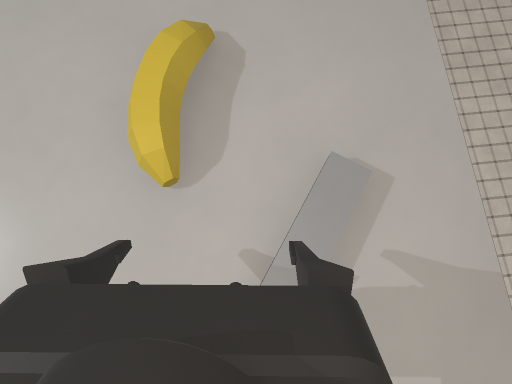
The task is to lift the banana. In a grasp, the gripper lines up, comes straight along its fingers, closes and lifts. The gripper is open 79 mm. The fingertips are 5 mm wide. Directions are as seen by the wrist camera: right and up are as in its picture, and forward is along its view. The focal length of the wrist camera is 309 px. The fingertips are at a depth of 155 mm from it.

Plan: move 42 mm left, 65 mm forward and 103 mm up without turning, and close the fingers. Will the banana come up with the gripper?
Yes

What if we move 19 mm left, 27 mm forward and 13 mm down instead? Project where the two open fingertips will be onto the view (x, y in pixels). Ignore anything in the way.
(118, 258) and (252, 259)

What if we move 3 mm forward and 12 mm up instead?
(134, 218) and (288, 219)

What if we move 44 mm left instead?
(43, 243) and (200, 244)

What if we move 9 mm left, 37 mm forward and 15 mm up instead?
(141, 209) and (268, 210)

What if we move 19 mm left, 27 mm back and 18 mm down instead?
(59, 297) and (250, 299)

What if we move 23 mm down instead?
(131, 288) and (288, 289)
